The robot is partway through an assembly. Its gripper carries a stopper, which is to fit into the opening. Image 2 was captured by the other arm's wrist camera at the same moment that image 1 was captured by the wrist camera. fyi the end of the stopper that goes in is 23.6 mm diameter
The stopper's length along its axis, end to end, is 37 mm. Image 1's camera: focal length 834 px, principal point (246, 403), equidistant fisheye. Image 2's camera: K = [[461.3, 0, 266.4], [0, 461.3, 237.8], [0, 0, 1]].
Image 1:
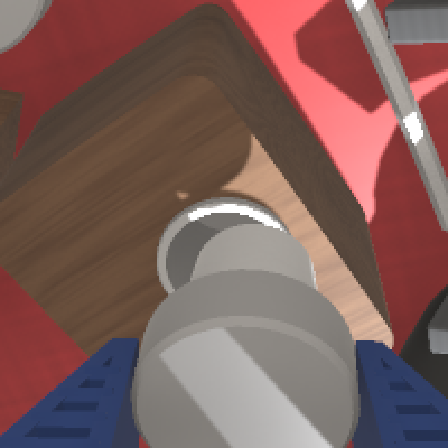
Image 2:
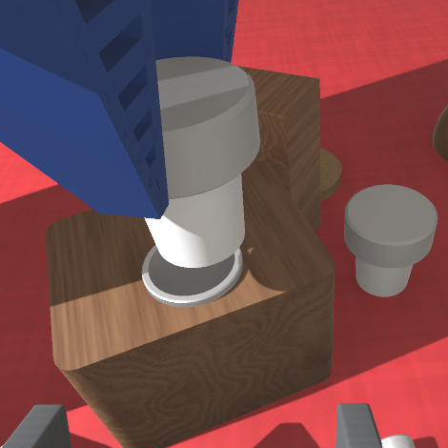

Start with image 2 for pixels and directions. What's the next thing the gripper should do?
Move the stopper 4 mm left and 9 mm farther from the camera. Then push it straight in.
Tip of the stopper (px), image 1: (254, 276)
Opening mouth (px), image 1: (226, 265)
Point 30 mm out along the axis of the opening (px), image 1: (221, 357)
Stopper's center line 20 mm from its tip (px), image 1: (249, 343)
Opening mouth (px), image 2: (191, 261)
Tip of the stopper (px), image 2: (201, 235)
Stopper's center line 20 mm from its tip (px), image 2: (184, 166)
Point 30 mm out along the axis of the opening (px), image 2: (165, 175)
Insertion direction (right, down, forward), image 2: [0.09, 0.70, 0.71]
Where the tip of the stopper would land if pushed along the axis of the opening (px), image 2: (212, 279)
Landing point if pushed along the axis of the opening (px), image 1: (254, 231)
